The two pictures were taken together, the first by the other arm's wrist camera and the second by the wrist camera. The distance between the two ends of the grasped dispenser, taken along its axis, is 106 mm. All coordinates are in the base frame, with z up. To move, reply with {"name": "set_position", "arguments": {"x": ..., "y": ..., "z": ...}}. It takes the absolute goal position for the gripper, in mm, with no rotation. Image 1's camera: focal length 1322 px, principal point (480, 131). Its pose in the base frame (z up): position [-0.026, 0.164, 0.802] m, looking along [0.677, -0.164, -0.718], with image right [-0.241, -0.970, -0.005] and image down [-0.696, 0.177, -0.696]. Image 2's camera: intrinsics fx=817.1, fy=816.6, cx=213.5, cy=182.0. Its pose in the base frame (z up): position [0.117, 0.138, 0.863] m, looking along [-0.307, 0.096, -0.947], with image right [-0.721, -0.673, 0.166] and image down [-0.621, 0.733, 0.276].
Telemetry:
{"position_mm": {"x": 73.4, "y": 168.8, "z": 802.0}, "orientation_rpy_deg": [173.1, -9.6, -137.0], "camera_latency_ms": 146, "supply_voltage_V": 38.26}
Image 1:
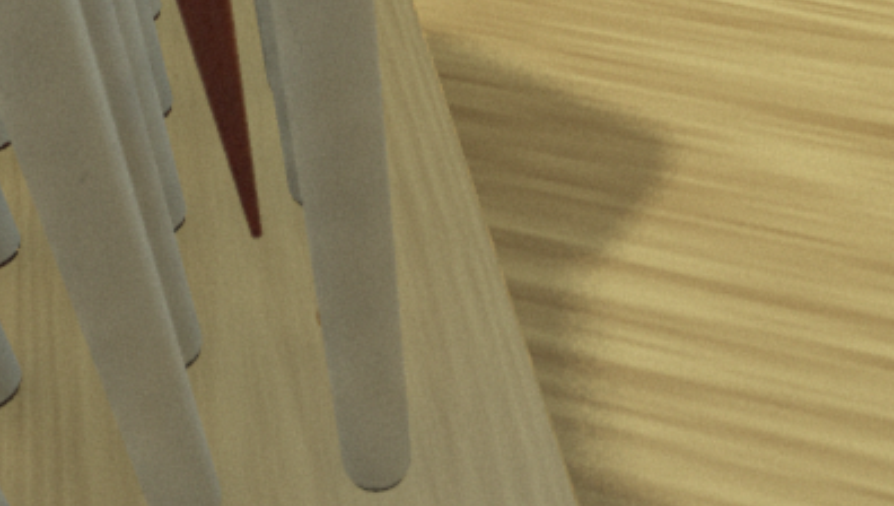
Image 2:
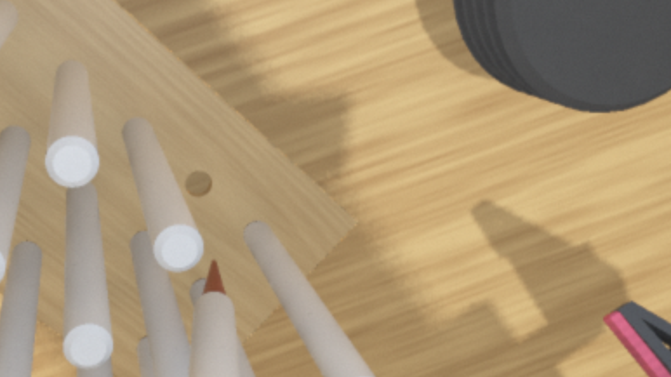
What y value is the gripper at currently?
168.8
